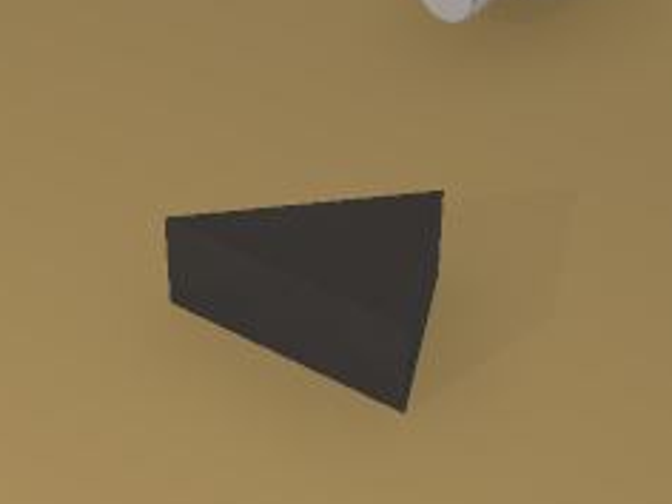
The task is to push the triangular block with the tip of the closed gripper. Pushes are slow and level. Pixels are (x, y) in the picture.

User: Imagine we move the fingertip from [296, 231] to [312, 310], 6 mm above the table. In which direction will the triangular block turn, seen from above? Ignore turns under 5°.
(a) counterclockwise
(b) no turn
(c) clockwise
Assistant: a
